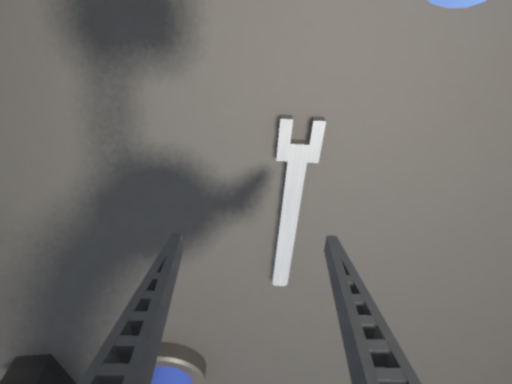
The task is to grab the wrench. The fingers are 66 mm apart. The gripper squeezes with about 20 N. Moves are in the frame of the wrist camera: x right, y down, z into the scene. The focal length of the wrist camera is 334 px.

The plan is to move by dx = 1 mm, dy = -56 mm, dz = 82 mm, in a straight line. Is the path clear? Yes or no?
No

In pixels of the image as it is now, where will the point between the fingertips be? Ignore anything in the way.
(255, 145)

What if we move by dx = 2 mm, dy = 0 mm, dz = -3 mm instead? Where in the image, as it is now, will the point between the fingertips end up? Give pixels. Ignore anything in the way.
(258, 241)

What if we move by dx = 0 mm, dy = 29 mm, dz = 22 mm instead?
(254, 290)
